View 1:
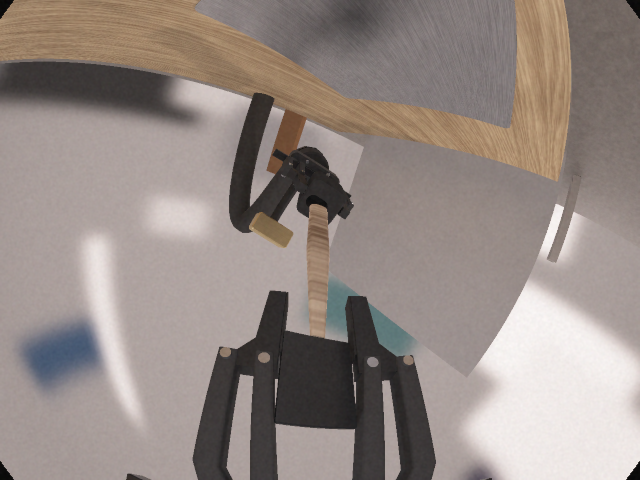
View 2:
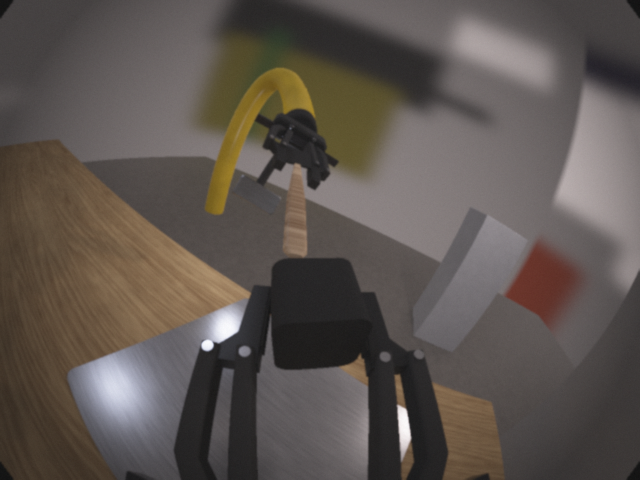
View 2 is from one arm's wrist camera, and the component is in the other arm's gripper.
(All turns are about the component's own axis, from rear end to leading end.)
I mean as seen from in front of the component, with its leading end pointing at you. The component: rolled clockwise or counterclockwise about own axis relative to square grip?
Counterclockwise

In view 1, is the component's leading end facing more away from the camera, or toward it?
Away
